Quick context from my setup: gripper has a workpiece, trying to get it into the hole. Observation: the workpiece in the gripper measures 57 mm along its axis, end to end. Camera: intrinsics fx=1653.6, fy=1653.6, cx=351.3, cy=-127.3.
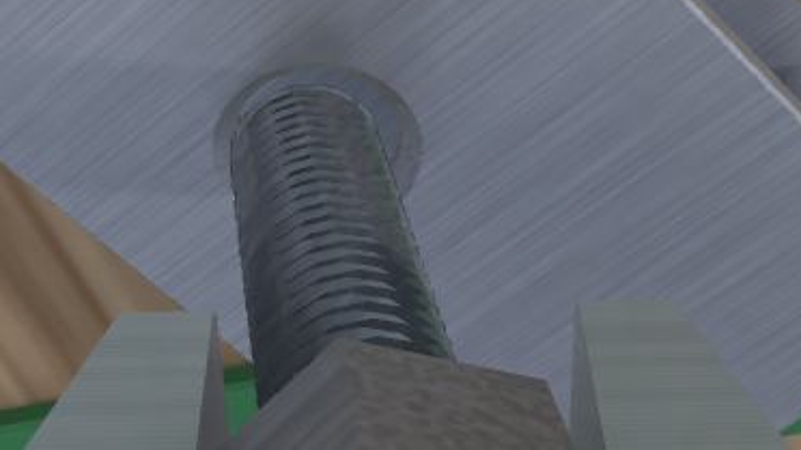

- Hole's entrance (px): (317, 151)
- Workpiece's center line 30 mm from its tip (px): (350, 353)
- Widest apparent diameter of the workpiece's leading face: 149 px
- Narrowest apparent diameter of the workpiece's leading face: 137 px
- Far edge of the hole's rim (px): (314, 218)
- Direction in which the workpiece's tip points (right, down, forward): [-0.12, -0.24, 0.96]
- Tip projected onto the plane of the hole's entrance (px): (306, 133)

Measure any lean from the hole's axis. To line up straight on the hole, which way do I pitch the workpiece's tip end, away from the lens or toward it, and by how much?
Toward the lens, 13.1°

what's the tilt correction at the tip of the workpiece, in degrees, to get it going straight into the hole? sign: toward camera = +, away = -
+13.1°

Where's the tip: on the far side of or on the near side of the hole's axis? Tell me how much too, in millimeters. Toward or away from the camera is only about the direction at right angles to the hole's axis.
Near side, 1.7 mm

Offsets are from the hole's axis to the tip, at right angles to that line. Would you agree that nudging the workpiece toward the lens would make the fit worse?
Yes

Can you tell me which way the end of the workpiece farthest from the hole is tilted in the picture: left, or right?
Right
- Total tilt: 14.5 deg
